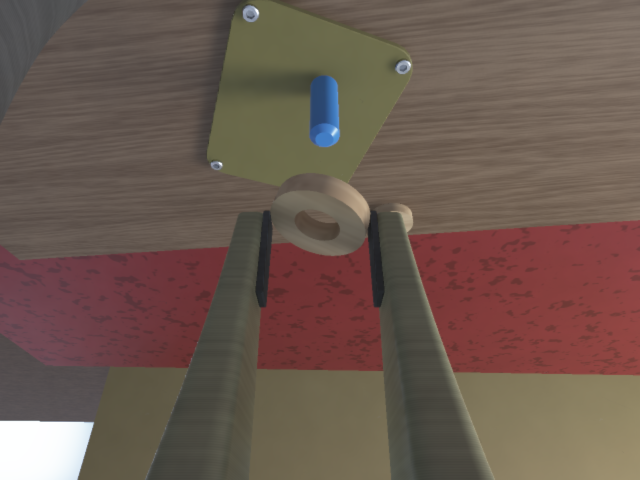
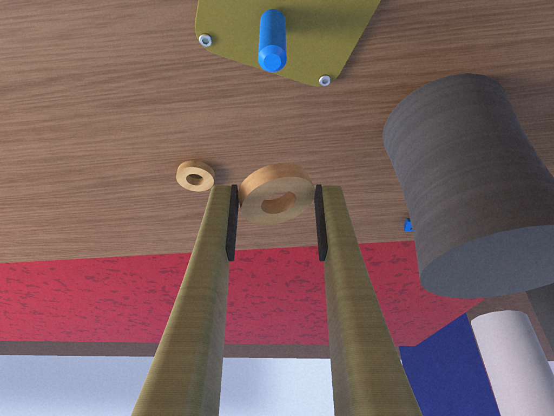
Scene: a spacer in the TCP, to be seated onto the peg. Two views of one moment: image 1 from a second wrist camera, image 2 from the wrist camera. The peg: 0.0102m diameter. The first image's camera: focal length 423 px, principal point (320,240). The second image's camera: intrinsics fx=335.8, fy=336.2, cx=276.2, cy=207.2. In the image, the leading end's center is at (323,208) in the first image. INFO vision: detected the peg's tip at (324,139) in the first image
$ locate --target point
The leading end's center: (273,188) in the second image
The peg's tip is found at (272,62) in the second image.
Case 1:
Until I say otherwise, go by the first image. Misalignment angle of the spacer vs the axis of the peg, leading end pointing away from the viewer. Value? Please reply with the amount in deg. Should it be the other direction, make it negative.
+1
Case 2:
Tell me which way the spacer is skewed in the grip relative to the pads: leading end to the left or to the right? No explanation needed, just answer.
right
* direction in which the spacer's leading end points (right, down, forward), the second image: [-0.27, -0.79, 0.55]
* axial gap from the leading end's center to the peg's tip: 43.8 mm
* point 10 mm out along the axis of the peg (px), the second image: (272,78)
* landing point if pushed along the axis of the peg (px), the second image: (274,102)
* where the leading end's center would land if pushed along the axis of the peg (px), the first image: (322,97)
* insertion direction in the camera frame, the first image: [0.00, -0.81, 0.58]
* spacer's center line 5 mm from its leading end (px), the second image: (278,200)
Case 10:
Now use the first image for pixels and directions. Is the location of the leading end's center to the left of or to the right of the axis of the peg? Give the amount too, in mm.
left, 0.4 mm
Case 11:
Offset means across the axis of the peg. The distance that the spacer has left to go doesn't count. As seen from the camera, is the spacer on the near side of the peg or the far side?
near
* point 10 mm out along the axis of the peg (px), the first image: (324,160)
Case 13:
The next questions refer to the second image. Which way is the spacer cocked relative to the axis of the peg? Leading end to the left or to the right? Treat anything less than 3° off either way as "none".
left
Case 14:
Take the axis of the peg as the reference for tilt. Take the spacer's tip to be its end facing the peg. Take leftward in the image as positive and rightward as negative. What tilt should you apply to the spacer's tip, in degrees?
-16°
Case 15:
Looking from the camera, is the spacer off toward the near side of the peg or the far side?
Far side
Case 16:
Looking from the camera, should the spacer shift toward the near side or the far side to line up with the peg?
Near side
